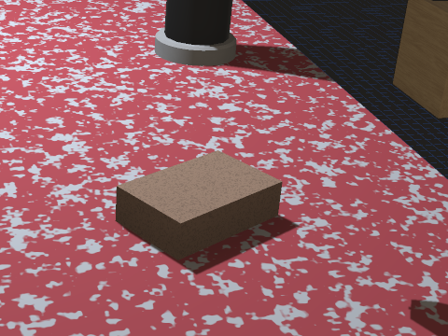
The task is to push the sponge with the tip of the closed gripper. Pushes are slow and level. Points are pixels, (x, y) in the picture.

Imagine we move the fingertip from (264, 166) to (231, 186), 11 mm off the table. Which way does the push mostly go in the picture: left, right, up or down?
left

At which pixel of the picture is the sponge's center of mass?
(199, 201)

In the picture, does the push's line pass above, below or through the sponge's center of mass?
Through it

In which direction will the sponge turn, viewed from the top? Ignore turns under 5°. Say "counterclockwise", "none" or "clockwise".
none
